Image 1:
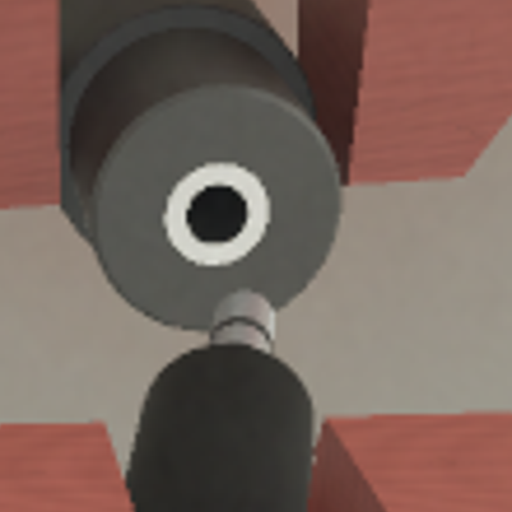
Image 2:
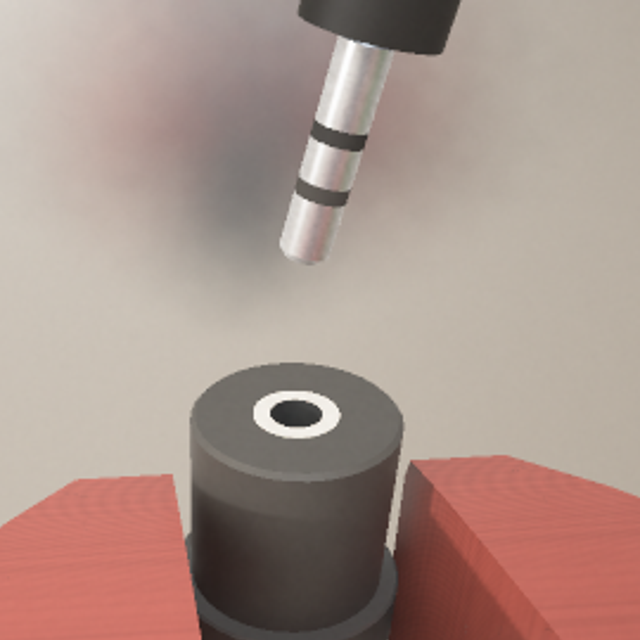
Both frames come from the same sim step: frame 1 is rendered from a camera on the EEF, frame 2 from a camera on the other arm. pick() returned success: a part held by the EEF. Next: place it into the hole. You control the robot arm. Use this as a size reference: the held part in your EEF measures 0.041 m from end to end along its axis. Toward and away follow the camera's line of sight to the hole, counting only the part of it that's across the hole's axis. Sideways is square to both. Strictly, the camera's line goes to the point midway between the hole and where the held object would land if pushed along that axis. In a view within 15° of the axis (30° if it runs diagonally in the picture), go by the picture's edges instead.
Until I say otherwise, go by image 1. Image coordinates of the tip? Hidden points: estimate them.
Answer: (244, 316)
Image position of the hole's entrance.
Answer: (217, 214)
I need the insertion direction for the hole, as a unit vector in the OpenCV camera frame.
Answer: [-0.06, -0.52, 0.85]
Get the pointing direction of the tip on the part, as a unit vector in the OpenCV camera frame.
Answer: [0.17, -0.54, 0.82]
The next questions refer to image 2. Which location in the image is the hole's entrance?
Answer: (296, 413)
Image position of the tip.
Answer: (302, 257)
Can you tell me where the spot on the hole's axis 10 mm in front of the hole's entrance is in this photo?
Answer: (305, 286)
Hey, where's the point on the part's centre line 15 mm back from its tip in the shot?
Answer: (375, 12)
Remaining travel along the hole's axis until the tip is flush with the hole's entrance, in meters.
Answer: 0.0110 m
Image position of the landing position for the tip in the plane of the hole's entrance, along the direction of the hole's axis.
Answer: (292, 396)
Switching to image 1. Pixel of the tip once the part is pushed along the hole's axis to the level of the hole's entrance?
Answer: (214, 251)
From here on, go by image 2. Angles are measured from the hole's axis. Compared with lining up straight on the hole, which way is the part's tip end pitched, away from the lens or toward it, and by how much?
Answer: Toward the lens, 4°
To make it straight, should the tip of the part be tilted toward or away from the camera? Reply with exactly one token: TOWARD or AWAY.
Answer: AWAY
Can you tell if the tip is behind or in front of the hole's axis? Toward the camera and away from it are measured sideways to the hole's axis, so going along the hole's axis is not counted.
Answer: behind
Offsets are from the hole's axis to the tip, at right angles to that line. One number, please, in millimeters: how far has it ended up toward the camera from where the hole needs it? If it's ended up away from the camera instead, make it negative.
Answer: -2.3 mm
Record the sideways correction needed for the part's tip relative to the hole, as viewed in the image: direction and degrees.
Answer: Right, 13°
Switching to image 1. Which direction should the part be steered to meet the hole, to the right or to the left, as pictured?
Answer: It should be steered to the right.
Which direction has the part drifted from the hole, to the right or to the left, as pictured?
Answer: It has drifted to the left.
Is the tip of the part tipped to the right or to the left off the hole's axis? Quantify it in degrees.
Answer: right, 13 degrees
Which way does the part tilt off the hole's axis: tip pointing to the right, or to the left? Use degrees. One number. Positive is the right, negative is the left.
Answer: +13
